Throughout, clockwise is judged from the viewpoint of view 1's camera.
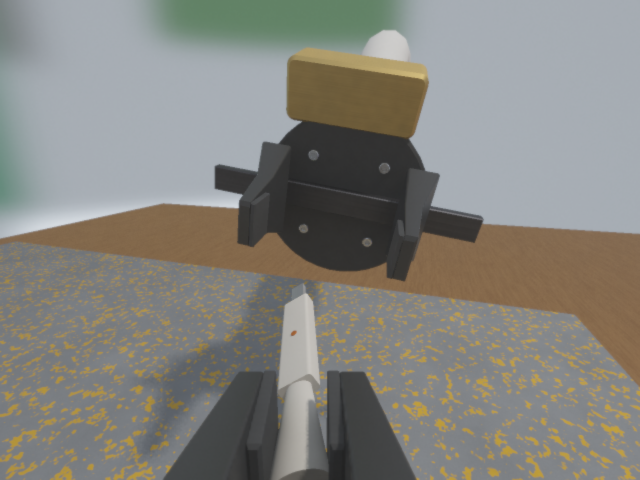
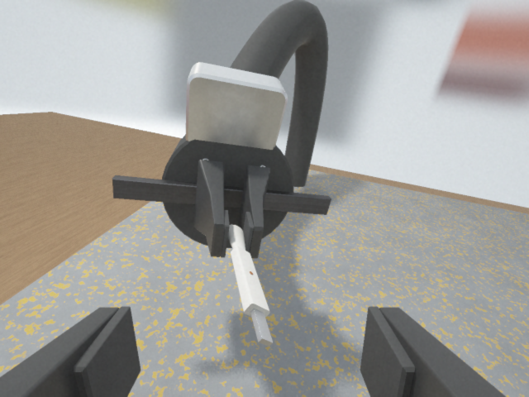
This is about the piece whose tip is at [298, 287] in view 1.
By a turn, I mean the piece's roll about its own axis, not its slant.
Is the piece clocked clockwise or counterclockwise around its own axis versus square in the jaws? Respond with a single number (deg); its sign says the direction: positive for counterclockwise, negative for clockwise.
31.2
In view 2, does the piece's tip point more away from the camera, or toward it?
Toward
